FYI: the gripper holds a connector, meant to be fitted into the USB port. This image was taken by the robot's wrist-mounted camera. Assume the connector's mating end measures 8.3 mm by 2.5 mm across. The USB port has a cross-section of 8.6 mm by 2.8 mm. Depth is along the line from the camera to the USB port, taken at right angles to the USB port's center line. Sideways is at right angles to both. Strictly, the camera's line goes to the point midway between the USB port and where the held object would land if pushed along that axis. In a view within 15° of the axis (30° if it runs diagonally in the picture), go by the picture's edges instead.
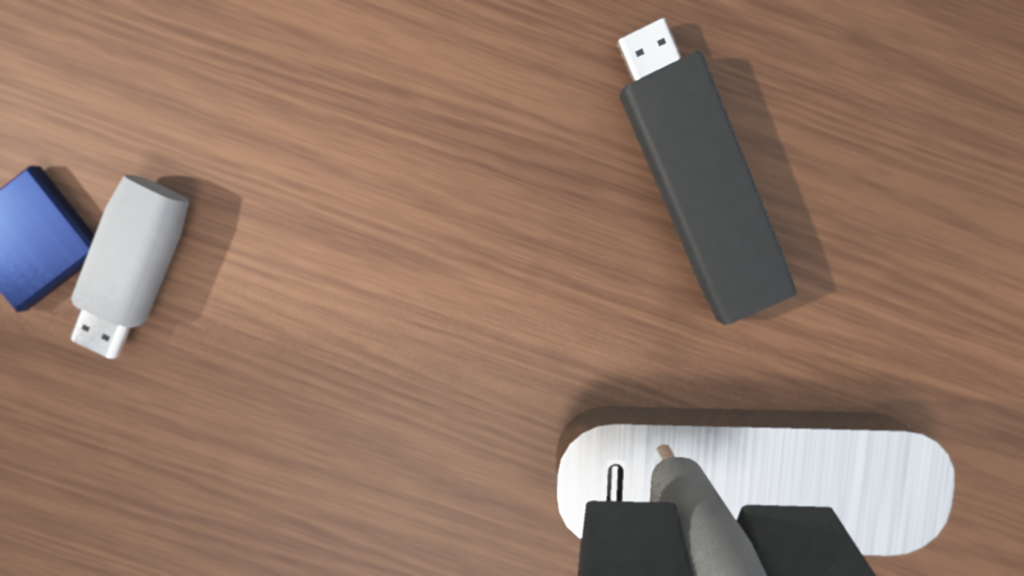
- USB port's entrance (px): [614, 487]
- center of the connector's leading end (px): [662, 471]
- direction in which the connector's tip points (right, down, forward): [0.02, -0.15, 0.99]
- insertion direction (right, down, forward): [0.02, -0.15, 0.99]
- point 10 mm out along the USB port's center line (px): [625, 521]
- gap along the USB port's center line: 10.8 mm
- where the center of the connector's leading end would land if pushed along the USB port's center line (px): [646, 440]
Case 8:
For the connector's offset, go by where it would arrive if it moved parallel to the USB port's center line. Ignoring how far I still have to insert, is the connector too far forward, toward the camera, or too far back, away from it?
It's too far forward.
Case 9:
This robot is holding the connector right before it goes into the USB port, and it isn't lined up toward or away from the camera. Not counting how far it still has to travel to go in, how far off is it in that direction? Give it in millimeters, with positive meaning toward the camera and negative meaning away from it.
+5.9 mm
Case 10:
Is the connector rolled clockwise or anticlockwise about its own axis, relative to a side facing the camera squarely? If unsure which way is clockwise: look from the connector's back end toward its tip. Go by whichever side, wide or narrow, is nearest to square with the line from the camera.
clockwise
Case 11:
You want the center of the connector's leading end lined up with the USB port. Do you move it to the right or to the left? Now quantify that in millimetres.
left, 7.7 mm
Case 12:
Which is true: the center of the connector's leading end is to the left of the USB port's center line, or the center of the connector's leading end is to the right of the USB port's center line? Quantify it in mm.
right, 7.7 mm
